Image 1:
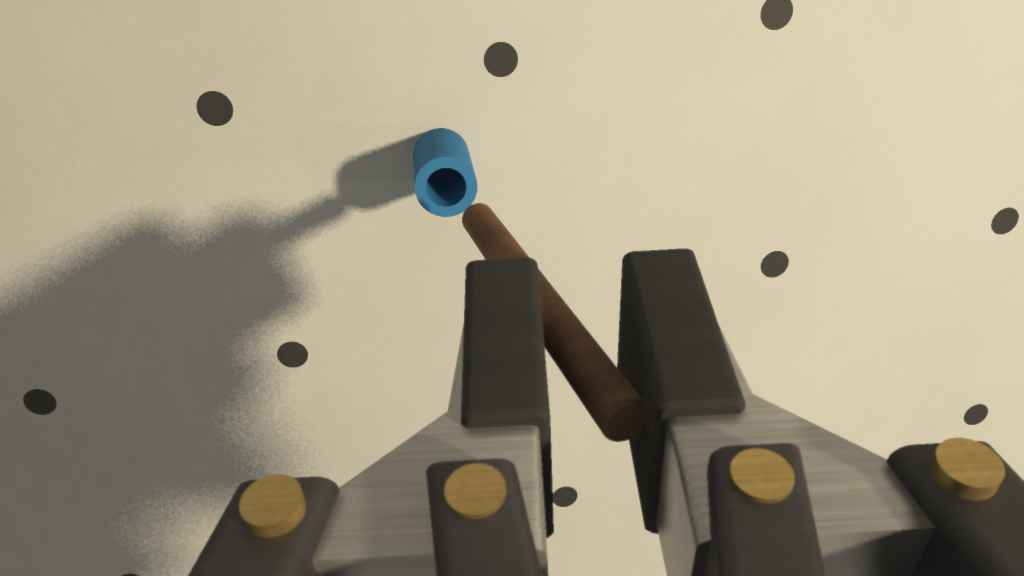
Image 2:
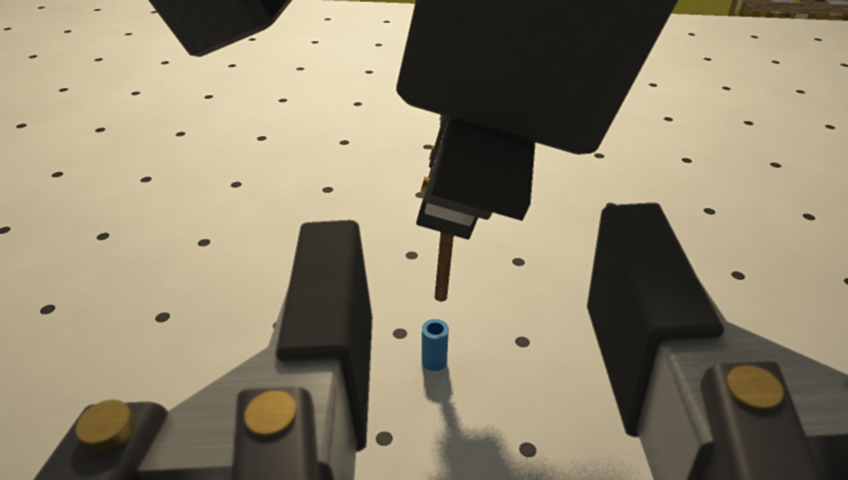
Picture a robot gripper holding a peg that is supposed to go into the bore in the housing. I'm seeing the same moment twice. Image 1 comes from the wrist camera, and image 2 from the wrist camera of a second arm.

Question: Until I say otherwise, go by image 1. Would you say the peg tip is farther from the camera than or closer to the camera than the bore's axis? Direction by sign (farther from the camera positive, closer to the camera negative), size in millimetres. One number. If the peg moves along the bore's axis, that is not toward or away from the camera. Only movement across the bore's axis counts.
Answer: 1.5
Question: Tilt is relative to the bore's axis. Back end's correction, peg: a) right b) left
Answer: b
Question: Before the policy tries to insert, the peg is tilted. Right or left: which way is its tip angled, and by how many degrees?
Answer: Left, 10 degrees
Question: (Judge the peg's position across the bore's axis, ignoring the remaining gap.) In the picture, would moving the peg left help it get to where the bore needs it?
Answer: Yes
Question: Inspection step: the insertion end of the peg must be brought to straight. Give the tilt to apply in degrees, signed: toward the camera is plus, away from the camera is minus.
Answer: -3°
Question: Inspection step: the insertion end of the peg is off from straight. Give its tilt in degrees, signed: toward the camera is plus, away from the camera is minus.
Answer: 3°
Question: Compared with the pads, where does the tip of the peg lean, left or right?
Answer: Left
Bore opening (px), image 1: (446, 187)
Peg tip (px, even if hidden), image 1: (476, 217)
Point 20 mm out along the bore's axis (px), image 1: (453, 232)
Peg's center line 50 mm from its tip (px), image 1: (611, 401)
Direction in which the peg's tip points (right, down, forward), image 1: [-0.30, -0.43, 0.85]
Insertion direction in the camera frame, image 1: [-0.12, -0.43, 0.89]
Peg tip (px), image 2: (440, 298)
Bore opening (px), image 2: (435, 328)
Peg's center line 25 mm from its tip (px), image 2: (446, 240)
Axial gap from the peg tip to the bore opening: 12.1 mm
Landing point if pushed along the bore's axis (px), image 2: (439, 321)
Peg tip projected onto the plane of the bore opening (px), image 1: (470, 191)
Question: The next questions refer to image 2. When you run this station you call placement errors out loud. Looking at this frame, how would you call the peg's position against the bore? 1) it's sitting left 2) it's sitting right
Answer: 2
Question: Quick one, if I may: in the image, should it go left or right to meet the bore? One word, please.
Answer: left
